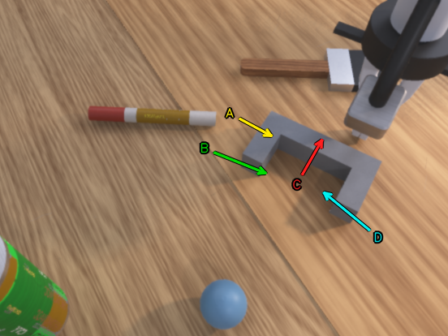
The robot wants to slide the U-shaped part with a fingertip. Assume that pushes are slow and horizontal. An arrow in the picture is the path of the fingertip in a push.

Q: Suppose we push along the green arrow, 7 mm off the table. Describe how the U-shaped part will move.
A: It slides, and turns counterclockwise by about 10° (seen from above).

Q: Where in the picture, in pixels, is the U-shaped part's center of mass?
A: (312, 158)

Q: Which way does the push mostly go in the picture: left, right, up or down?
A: right

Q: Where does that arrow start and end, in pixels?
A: From (214, 152) to (265, 172)
